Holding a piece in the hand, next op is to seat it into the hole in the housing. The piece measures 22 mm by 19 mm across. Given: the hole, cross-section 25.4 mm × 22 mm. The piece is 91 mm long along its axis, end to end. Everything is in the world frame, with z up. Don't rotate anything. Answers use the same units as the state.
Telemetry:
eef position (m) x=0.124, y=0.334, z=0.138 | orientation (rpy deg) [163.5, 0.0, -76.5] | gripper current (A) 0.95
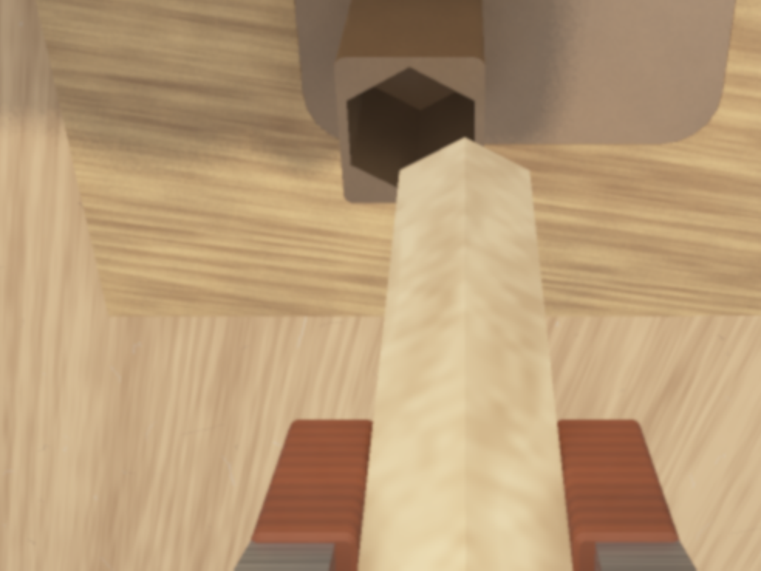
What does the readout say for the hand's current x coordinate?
0.124 m

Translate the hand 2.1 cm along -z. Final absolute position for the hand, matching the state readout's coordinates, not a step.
x=0.124, y=0.334, z=0.117

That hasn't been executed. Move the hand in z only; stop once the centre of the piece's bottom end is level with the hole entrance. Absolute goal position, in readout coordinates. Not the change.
x=0.124, y=0.334, z=0.110
